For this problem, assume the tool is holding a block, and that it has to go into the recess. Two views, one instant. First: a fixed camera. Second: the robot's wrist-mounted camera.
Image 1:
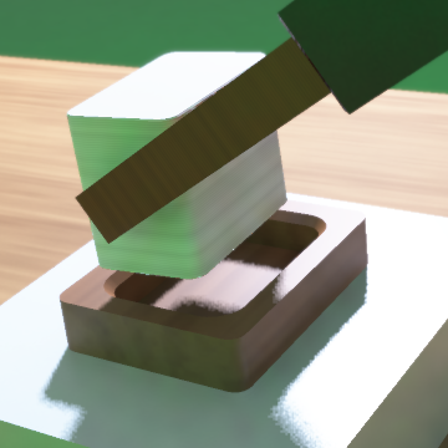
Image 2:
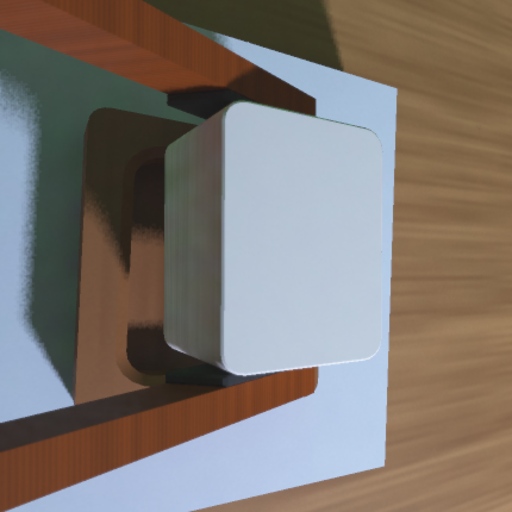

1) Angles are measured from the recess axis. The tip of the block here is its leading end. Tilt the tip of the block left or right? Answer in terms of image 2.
Right

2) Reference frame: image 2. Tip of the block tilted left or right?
Left

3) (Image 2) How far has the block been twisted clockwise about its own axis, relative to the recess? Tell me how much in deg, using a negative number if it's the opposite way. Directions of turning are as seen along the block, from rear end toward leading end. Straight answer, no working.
-2

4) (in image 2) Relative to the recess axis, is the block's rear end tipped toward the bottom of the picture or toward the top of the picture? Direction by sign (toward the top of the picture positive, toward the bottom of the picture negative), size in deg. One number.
0

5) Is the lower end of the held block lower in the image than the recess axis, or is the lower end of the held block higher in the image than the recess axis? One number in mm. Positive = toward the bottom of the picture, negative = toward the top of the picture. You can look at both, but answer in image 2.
-4.4

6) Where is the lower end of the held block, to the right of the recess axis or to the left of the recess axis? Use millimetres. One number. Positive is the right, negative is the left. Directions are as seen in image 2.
2.2

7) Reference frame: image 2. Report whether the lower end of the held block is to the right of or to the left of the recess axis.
Right
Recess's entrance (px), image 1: (218, 254)
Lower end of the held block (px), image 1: (196, 231)
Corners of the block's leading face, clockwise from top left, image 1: (92, 268), (193, 189), (293, 197), (200, 281)
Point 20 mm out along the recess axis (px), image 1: (208, 173)
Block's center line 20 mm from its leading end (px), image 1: (181, 148)
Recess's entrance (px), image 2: (218, 268)
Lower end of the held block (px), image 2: (238, 247)
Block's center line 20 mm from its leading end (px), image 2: (275, 244)
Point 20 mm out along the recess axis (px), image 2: (244, 267)
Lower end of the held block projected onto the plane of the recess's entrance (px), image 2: (229, 248)
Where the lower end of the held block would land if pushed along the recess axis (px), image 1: (200, 261)

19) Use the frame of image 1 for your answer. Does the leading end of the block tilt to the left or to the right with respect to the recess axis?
Right
